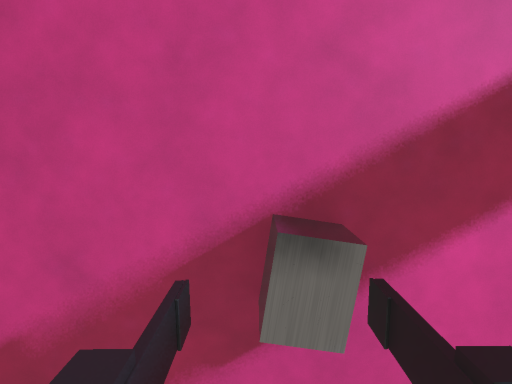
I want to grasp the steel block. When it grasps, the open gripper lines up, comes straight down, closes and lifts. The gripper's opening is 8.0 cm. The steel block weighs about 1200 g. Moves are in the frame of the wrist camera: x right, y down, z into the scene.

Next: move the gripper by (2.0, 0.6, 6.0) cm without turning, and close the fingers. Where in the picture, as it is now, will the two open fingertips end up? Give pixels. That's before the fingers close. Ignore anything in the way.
(241, 274) and (361, 273)

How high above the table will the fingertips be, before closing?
1.9 cm

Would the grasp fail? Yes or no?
No
